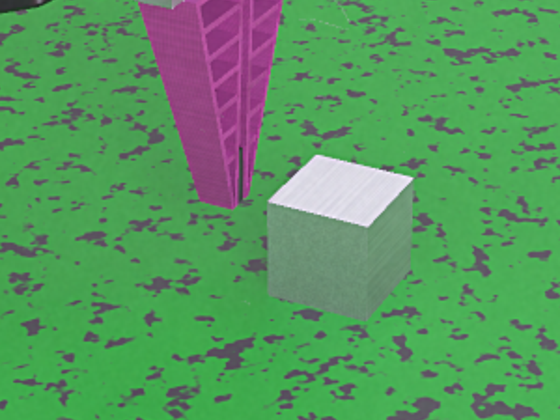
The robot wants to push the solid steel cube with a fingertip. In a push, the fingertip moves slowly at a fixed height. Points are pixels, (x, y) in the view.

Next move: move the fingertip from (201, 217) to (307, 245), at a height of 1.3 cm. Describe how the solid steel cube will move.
It slides along with almost no turn.

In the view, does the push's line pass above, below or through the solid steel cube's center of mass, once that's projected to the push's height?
Through it

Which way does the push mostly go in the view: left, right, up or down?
right
